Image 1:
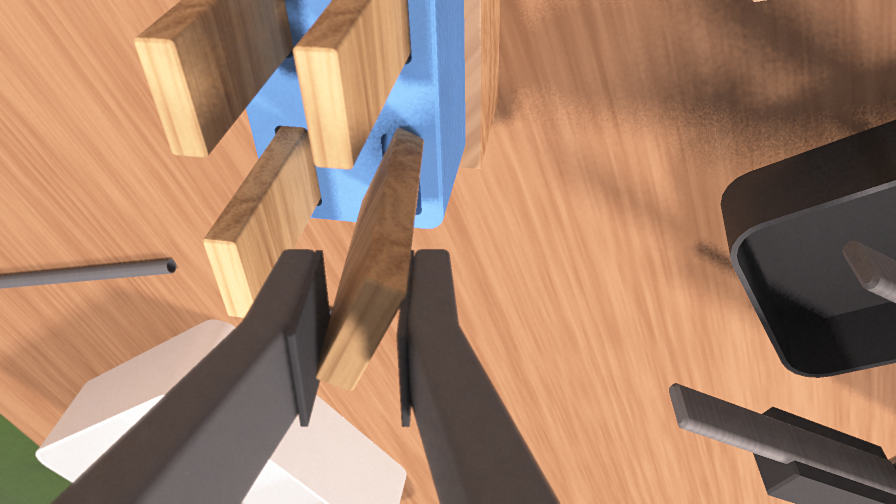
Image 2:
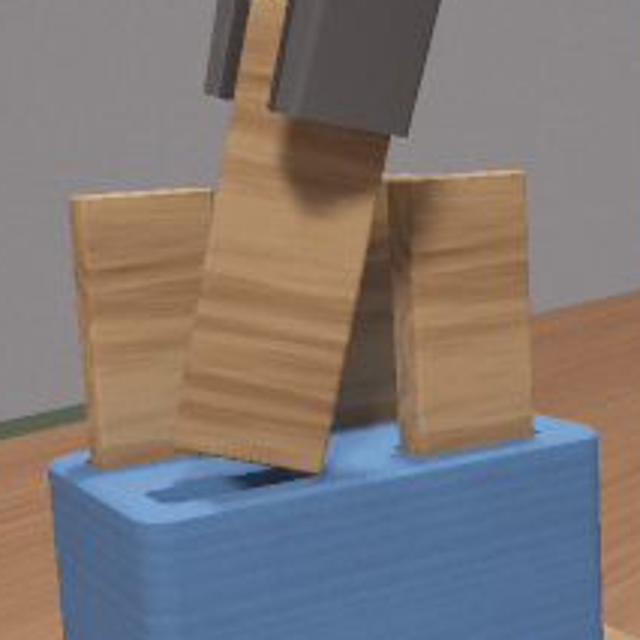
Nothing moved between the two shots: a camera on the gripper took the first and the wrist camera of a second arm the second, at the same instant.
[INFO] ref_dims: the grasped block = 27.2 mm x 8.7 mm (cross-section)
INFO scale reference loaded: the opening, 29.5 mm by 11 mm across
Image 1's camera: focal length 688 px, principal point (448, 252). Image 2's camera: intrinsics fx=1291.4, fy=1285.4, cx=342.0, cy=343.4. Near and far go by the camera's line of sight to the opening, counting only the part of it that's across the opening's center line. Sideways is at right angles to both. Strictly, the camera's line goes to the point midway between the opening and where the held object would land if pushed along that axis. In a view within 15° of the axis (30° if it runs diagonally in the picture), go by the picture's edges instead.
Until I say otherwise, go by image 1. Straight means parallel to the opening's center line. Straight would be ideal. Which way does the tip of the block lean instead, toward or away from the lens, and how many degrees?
Away from the lens, 14°
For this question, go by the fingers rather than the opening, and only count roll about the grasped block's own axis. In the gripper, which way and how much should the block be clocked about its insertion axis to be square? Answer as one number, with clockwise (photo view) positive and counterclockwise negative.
-27°
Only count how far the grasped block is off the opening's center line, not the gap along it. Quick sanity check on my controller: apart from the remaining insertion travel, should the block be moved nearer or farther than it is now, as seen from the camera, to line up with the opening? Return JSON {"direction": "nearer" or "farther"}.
{"direction": "farther"}
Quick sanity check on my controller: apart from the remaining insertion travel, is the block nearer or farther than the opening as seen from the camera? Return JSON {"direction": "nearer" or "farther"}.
{"direction": "nearer"}
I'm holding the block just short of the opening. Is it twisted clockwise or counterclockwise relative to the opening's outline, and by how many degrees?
Clockwise, 27 degrees.
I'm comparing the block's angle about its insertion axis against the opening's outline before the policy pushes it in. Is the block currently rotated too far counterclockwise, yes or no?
No.
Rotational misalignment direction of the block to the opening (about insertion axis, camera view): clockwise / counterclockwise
clockwise
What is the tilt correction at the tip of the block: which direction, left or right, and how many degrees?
Right, 5°
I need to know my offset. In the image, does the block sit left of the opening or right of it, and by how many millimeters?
Left of it, 3.2 mm
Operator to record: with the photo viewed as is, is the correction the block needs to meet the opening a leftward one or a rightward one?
Rightward
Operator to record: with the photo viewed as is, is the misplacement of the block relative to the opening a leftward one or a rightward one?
Leftward
